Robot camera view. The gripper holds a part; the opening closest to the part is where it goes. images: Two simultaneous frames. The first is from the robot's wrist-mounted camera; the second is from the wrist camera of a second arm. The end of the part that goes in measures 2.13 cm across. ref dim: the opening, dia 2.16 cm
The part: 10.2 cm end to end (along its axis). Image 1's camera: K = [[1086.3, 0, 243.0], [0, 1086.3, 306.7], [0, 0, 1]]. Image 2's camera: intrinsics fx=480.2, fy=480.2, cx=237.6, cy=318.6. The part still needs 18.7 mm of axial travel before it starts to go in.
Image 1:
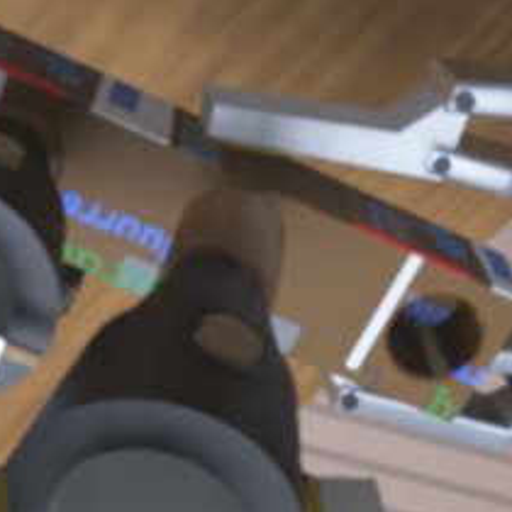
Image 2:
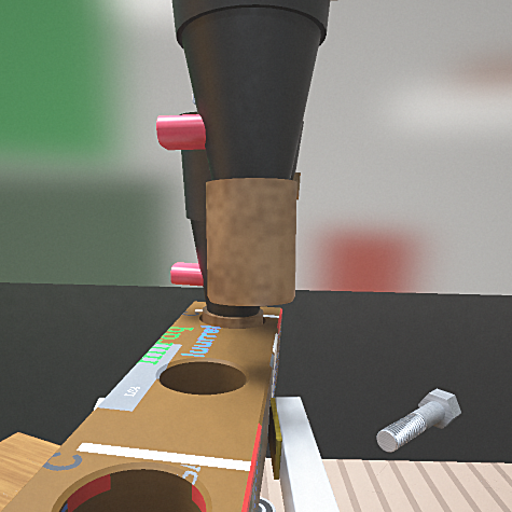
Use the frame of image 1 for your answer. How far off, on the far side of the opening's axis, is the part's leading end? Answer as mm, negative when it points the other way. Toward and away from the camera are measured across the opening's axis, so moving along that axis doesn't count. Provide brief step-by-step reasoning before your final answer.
Image 1: leading end at [231, 235], opening at [231, 250]
Image 2: leading end at [251, 300], opening at [203, 374]
Let g be the gap along the axis, d the offset away from image 1's camera, and s the offset to the right in image 1
s ≈ 0.2 mm
In image 1 it looks -2.9 mm out along the axis: 0.41 g + 0.91 d = -2.9
In image 2 it looks 18.3 mm out along the axis: 0.92 g - 0.1 d - 0.38 s = 18.3
Solving: g = 18.7 mm, d = -11.6 mm
Answer: -11.6
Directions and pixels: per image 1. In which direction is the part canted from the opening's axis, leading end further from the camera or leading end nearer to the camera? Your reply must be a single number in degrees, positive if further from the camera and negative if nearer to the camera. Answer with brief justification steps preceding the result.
Leading end at [231, 235]
50 mm back along its center line: [194, 367]
If it were straight, that would be at [233, 364]
The difference has a component of 3.8 px further from the camera
At about 5.6 px/mm, that's 3.8 / 5.6 = 0.7 mm
Its back end leans asin(0.7 / 50) = 1° that way, so its leading end points nearer to the camera
Answer: -1
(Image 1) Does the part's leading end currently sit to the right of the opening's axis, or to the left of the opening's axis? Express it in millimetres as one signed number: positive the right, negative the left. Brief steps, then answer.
Leading end at [231, 235], opening at [231, 250]
Gap along the axis ≈ 18.7 mm
Pushed straight in, it lands at [231, 200]
Its miss has a component of 0.8 px to the right
Scale that way ≈ 4.7 px/mm
Offset = 0.8 / 4.7 = 0.2 mm
Answer: 0.2
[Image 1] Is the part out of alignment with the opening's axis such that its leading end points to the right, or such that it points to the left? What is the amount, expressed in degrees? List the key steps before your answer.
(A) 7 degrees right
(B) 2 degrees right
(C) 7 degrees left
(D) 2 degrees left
Leading end at [231, 235]
50 mm back along its center line: [194, 367]
If it were straight, that would be at [233, 364]
The difference has a component of 39.2 px to the left
At about 6.47 px/mm, that's 39.2 / 6.47 = 6.1 mm
Its back end leans asin(6.1 / 50) = 7° that way, so its leading end points to the right
Answer: A
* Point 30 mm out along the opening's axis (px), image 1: [231, 315]
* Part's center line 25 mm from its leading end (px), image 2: [251, 195]
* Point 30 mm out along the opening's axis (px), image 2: [206, 254]
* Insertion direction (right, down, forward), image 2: [-0.04, 0.96, 0.28]
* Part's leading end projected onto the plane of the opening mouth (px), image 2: [247, 371]
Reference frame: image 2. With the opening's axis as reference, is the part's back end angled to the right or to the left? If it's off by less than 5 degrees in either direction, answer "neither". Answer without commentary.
neither
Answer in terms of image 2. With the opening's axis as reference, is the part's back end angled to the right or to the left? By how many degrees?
3 degrees left
